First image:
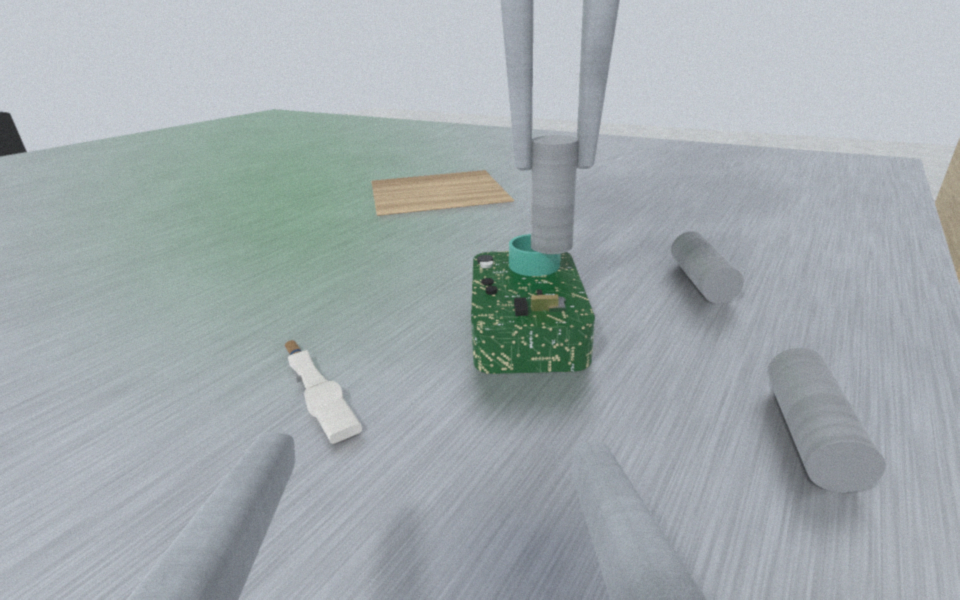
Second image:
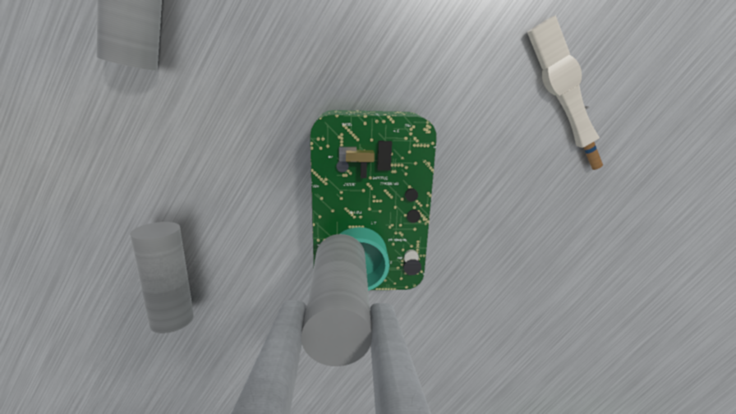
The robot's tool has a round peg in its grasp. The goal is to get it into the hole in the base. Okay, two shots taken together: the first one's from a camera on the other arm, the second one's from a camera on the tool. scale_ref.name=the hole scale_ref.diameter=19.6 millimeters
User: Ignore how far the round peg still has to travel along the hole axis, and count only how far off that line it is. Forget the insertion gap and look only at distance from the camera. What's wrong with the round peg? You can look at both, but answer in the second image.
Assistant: Too close to the camera.

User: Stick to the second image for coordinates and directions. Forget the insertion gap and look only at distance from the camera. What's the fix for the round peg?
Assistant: Move it away from the camera.

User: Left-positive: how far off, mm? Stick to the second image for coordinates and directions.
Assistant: 7 mm

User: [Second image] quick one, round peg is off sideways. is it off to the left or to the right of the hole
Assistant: to the left

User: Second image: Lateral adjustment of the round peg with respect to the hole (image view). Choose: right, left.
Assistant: Right
